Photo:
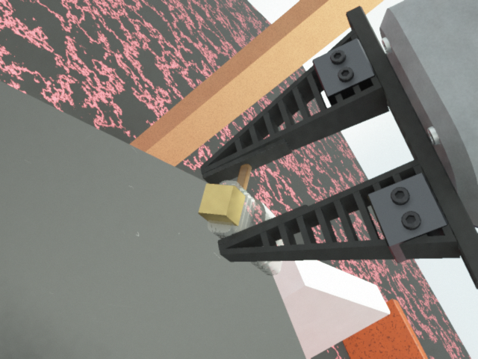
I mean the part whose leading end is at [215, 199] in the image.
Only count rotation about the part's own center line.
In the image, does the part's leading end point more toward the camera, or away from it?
Toward

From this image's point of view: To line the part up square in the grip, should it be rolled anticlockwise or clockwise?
Anticlockwise
